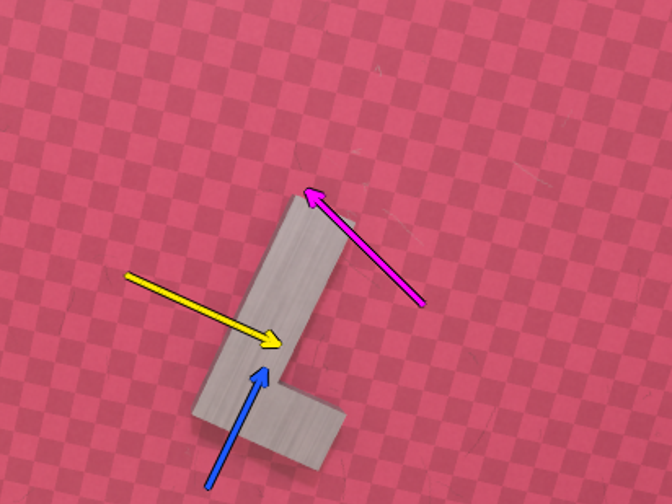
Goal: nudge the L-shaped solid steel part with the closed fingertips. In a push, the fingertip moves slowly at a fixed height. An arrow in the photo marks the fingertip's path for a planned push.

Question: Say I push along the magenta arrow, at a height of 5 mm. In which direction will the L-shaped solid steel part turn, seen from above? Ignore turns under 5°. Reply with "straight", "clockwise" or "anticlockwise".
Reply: anticlockwise
